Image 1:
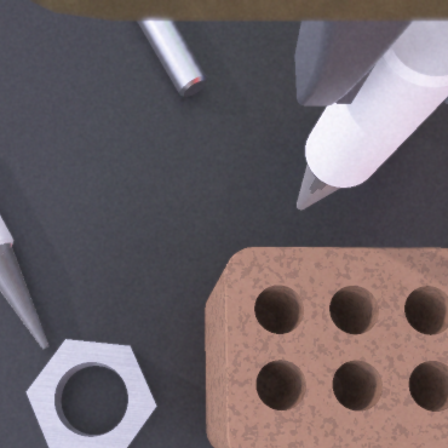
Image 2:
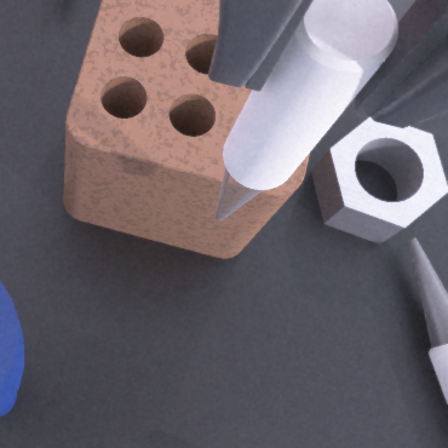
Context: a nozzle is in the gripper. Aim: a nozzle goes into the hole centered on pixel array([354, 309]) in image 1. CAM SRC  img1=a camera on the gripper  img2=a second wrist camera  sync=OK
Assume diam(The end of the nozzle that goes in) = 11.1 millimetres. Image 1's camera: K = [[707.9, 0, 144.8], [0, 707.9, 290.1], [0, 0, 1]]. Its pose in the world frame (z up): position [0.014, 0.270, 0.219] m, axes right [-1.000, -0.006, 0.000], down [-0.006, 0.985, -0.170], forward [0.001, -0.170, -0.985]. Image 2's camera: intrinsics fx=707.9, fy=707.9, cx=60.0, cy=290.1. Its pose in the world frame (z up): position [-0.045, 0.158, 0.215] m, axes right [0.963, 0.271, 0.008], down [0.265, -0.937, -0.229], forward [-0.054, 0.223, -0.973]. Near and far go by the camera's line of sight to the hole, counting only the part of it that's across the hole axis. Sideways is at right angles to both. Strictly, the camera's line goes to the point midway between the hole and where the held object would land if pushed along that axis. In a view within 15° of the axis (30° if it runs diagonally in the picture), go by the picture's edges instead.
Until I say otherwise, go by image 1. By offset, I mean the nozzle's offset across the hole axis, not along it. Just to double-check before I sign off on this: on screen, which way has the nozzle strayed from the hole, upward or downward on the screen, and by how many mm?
Upward, 24.7 mm
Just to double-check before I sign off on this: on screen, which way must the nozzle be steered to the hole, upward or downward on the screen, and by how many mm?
Downward, 24.7 mm
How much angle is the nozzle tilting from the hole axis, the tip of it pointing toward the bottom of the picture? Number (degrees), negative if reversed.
0
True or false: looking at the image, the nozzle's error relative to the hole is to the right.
False
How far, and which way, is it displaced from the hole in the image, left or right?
11.8 mm left
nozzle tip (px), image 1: [301, 205]
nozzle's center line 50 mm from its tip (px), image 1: [368, 118]
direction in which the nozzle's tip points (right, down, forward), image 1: [-0.01, 0.17, 0.99]
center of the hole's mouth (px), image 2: [192, 115]
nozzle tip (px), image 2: [219, 216]
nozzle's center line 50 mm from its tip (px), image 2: [285, 116]
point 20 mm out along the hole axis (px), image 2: [209, 71]
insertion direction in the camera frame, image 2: [-0.01, 0.23, 0.97]
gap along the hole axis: 1.7 mm
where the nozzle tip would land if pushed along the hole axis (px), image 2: [217, 218]
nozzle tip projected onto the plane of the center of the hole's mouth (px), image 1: [299, 207]
